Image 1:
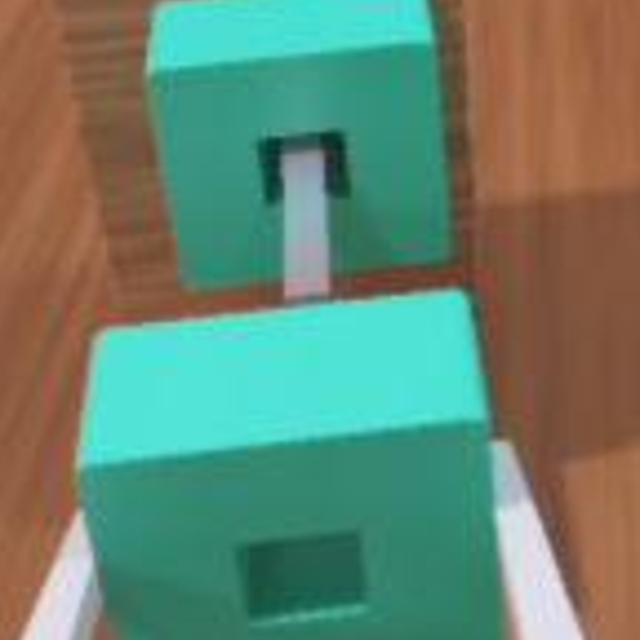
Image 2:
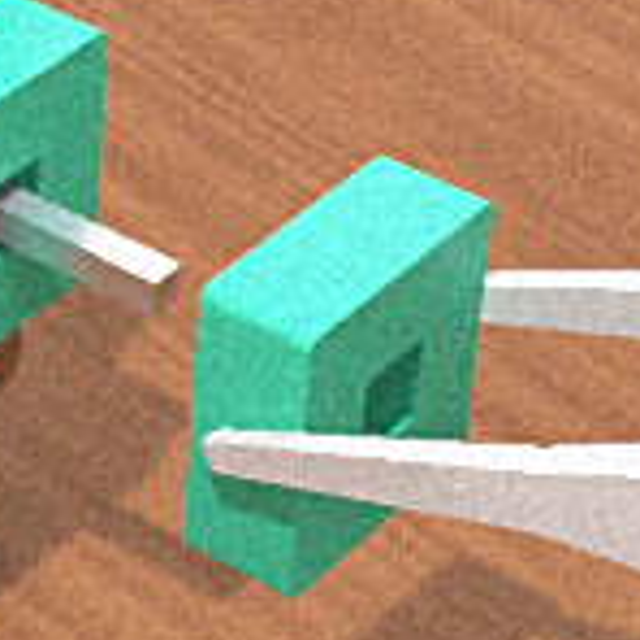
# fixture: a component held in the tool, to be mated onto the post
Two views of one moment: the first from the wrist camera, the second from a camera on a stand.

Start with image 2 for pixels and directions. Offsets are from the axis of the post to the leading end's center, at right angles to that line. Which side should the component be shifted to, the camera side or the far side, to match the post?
The far side, 2.1 mm.

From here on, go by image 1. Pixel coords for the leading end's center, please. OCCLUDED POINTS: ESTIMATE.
(299, 439)

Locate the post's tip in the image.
(308, 310)

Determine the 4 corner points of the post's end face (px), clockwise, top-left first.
(284, 297), (328, 292), (332, 324), (289, 329)

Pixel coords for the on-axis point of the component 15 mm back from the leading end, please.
(301, 547)

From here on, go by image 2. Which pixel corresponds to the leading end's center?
(283, 348)

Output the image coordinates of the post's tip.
(166, 290)

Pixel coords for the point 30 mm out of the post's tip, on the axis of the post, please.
(331, 370)

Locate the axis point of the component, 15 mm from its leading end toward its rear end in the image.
(368, 389)

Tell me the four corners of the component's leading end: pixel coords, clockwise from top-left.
(198, 289), (384, 149), (360, 402), (180, 548)

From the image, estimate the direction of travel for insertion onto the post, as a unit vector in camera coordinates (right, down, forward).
[-0.74, -0.34, 0.58]

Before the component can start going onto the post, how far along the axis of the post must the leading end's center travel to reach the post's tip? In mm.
22.5 mm

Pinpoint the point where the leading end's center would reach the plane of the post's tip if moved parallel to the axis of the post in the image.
(160, 288)

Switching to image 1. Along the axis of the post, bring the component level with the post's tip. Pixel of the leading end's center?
(296, 305)

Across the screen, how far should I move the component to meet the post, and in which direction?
1.7 mm to the right

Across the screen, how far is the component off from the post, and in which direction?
1.7 mm to the left
